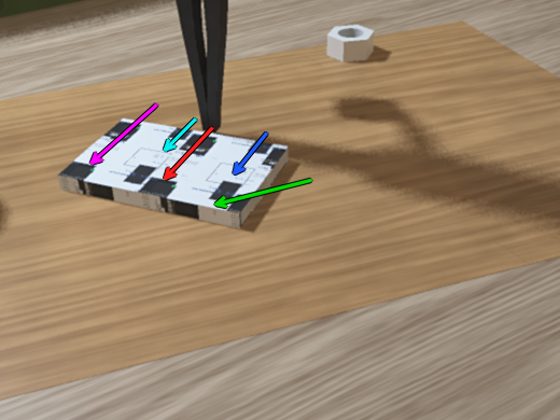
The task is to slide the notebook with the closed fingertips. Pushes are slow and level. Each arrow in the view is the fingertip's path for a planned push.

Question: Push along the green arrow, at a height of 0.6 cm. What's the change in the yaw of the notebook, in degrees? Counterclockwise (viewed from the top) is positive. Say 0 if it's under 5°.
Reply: -18
